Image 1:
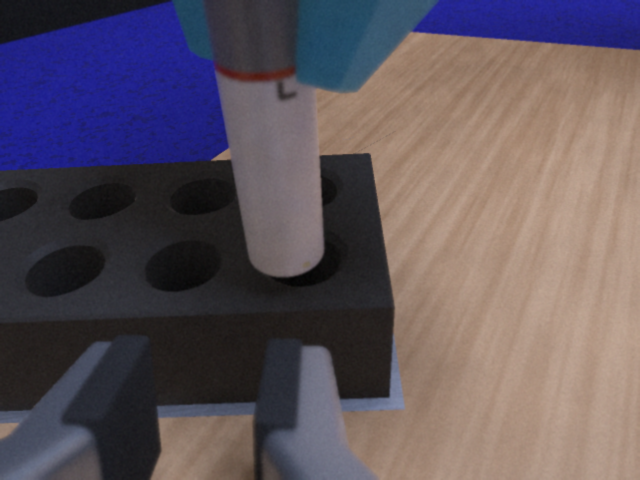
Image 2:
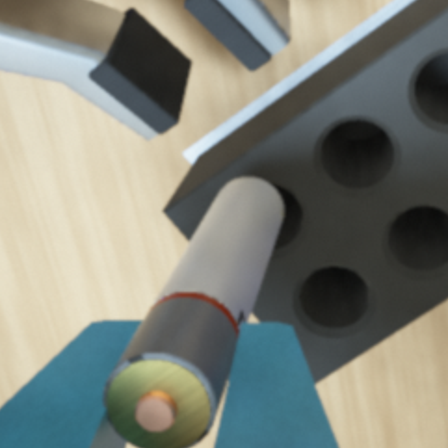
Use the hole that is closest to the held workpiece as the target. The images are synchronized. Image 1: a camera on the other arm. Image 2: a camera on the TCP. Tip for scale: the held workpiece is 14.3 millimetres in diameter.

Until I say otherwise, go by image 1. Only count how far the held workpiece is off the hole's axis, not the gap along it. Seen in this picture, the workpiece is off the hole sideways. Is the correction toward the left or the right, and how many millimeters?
Toward the right, 3 mm
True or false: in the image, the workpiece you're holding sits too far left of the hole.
True
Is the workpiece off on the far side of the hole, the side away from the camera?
No
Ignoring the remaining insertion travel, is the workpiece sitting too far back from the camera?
No.
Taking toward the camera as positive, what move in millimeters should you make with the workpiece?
-6 mm
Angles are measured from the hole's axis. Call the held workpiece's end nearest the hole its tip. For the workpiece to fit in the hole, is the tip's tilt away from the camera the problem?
Yes
